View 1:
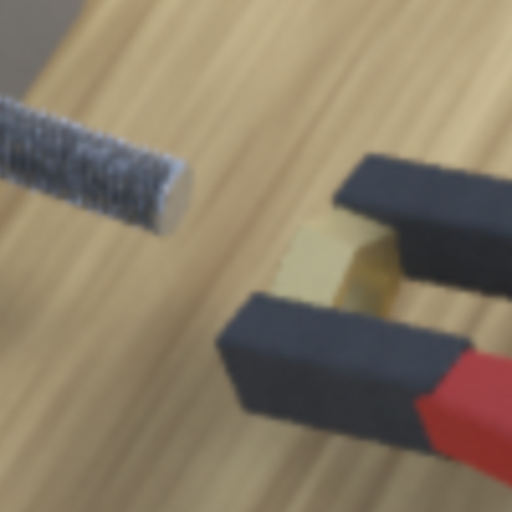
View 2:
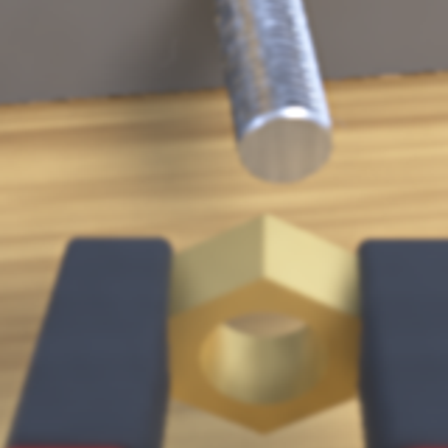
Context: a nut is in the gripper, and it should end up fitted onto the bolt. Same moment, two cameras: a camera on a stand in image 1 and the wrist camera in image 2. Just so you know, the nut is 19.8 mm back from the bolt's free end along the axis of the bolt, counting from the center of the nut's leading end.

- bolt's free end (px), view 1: x=178, y=201
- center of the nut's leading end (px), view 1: x=305, y=276
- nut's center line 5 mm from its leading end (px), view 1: x=339, y=291
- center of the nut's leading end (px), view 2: x=264, y=292
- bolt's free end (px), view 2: x=286, y=149
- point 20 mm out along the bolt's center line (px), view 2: x=316, y=293
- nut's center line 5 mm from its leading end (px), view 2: x=264, y=331
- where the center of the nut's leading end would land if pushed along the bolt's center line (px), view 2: x=240, y=150
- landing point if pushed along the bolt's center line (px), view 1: x=161, y=225
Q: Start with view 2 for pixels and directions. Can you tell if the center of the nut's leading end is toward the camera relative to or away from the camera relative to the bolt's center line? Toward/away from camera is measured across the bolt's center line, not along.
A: toward
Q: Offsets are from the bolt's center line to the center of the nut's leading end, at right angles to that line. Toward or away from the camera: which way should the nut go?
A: Away from the camera
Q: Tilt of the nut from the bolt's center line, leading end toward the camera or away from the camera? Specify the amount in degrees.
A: away, 6 deg
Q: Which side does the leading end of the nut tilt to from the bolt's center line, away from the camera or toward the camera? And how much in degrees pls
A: away, 6 deg
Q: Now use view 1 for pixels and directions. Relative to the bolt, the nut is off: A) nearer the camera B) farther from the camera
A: A
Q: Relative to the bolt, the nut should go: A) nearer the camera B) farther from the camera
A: B
